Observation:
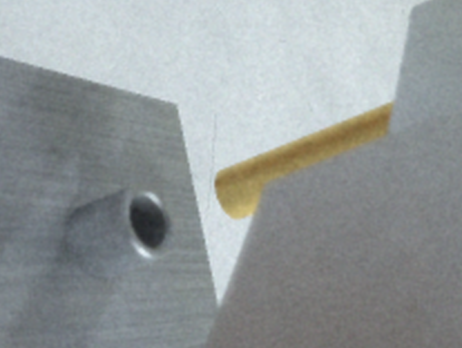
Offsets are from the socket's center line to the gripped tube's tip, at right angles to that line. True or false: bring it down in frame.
False
